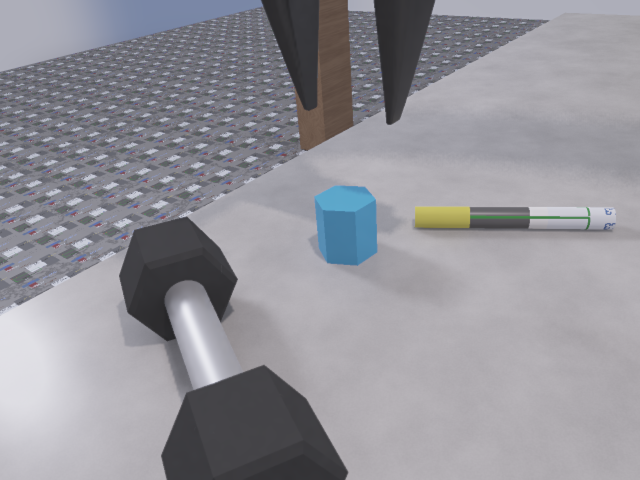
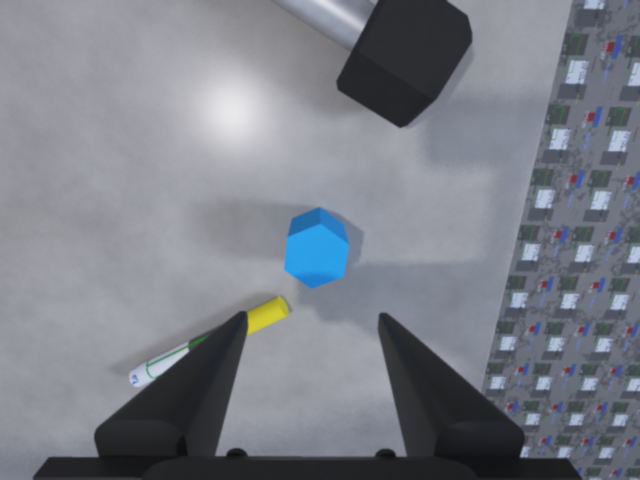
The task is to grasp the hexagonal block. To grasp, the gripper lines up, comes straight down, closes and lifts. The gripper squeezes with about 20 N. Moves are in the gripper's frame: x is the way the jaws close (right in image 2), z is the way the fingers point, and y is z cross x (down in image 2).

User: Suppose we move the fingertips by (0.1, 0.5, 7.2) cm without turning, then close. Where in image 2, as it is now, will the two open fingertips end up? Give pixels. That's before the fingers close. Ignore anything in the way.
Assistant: (269, 267) and (359, 268)

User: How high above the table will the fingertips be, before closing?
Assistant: 2.7 cm

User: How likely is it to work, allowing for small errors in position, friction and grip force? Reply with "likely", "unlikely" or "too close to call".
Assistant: likely

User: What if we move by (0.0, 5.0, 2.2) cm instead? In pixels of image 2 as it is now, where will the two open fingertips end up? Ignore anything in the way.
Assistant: (259, 374) and (365, 374)

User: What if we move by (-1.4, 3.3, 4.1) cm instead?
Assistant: (240, 330) and (340, 331)

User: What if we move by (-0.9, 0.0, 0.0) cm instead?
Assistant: (229, 320) and (359, 321)

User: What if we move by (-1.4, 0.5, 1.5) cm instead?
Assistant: (226, 311) and (344, 313)

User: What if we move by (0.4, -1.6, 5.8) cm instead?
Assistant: (270, 245) and (369, 246)

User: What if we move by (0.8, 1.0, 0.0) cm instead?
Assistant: (266, 337) and (393, 338)

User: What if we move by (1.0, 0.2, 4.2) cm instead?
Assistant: (279, 282) and (382, 284)

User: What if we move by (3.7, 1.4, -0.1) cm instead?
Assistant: (327, 347) and (453, 348)
